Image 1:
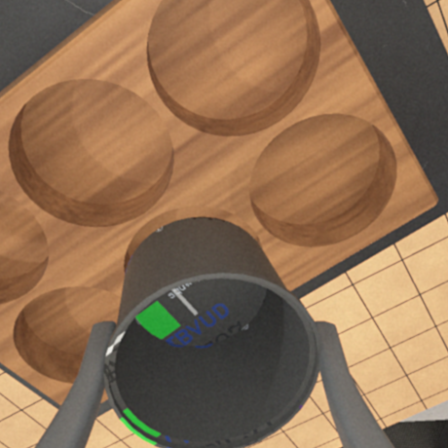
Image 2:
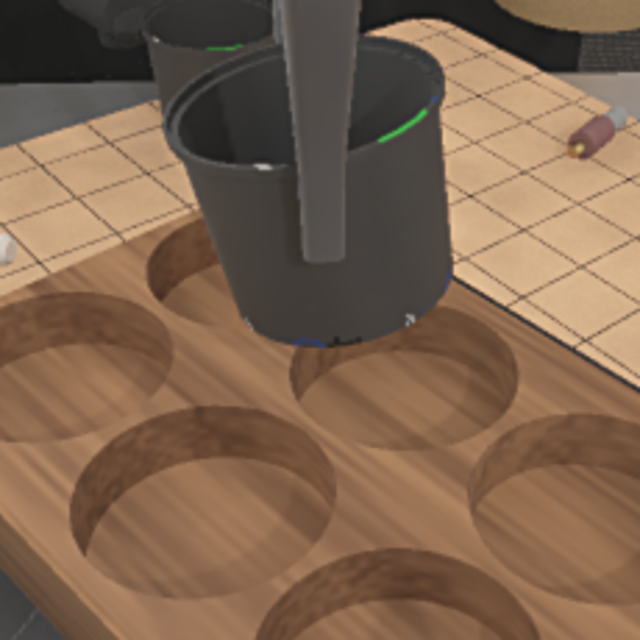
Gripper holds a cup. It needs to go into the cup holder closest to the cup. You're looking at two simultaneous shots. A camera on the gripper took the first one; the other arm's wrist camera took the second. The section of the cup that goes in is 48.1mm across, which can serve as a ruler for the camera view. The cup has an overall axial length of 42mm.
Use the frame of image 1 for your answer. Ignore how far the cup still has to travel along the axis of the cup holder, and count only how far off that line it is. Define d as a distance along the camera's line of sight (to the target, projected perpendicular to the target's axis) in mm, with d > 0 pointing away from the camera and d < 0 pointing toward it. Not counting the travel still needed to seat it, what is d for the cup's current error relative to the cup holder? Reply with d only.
-14
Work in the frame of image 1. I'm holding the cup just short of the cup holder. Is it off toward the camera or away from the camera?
It's off toward the camera.
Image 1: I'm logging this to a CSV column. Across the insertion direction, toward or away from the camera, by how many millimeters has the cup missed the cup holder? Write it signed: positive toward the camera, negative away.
14
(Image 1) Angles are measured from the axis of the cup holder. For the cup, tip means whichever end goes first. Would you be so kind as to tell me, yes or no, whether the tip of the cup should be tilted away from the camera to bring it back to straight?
No
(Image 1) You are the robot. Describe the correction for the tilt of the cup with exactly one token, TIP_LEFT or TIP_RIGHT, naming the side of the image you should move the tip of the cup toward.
TIP_RIGHT
